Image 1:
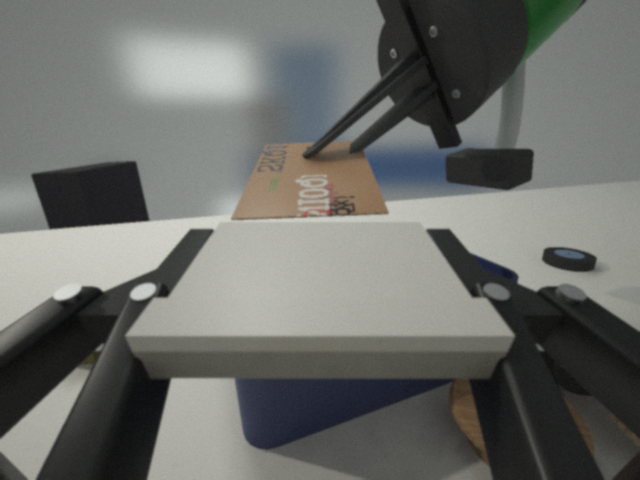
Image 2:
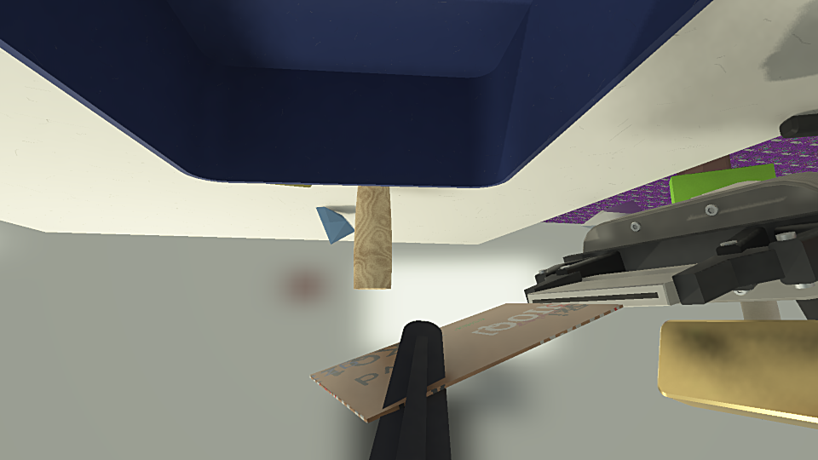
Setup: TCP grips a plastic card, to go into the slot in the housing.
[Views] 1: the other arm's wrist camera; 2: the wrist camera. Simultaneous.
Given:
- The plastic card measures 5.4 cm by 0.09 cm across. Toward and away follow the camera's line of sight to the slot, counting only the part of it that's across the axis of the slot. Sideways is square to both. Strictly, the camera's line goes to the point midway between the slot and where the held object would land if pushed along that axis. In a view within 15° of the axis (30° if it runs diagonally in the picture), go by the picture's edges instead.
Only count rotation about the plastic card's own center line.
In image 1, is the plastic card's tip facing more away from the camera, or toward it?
toward
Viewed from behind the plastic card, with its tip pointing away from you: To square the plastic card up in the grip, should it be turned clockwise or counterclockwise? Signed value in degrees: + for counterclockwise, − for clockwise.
-30
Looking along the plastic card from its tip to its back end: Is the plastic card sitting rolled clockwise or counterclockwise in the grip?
clockwise
